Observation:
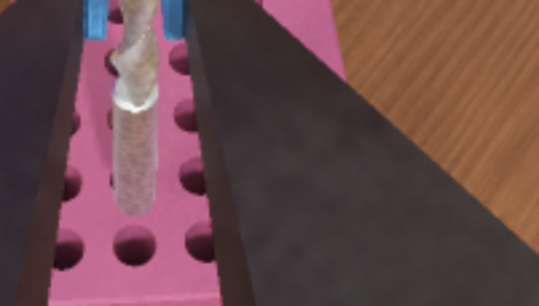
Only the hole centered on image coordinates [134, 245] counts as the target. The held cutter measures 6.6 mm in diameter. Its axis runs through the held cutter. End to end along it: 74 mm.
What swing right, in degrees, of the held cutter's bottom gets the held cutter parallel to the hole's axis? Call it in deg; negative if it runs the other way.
0

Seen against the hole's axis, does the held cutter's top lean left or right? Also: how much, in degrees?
0°

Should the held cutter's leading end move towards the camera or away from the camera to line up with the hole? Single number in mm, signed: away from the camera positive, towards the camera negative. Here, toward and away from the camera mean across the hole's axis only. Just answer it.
-4

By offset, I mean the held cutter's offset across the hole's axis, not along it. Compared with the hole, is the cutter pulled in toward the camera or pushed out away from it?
Pushed out

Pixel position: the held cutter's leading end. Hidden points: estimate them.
(134, 198)

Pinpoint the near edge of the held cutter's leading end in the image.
(134, 214)

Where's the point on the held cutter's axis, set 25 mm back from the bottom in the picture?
(134, 119)

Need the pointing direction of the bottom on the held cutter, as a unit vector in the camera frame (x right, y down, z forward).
[0.00, 0.65, 0.76]

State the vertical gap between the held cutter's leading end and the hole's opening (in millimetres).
8

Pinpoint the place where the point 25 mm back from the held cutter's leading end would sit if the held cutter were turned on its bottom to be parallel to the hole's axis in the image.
(134, 119)

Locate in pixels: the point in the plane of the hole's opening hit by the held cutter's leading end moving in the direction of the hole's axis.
(134, 221)
